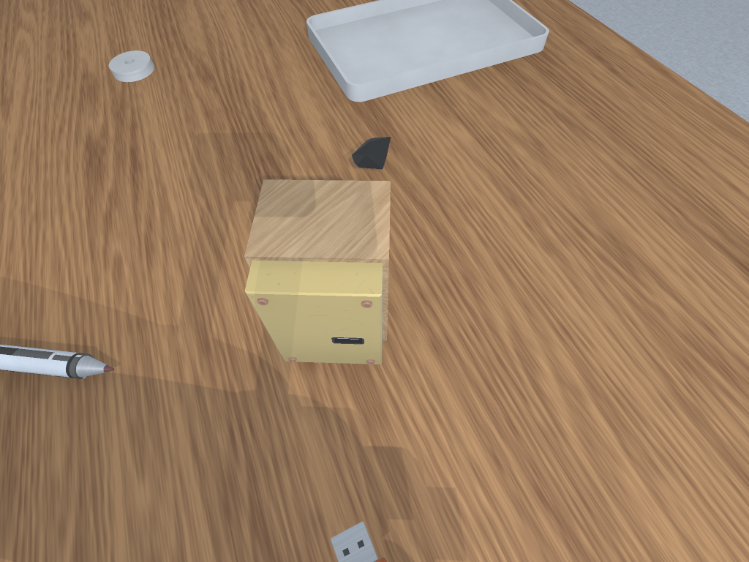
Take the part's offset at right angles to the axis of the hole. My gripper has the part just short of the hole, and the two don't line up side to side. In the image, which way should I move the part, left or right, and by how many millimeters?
Left, 4.6 mm

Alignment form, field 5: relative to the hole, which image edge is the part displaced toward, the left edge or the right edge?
Right edge

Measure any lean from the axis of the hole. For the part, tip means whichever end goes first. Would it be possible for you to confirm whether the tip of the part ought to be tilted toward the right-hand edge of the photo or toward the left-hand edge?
It ought to be tilted toward the right-hand edge.

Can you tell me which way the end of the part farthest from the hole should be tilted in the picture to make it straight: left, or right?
Left

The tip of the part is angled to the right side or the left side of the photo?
It is angled to the left side.

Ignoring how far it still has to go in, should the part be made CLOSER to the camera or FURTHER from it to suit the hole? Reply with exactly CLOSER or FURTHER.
FURTHER

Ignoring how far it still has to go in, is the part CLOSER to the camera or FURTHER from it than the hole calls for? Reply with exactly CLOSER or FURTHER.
CLOSER

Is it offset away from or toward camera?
Toward
